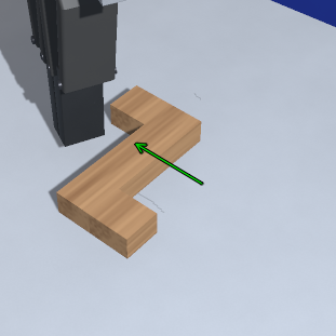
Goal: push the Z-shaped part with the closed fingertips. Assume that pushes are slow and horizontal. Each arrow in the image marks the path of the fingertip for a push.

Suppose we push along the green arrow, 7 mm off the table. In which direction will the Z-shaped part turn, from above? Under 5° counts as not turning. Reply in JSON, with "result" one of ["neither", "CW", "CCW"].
{"result": "CCW"}
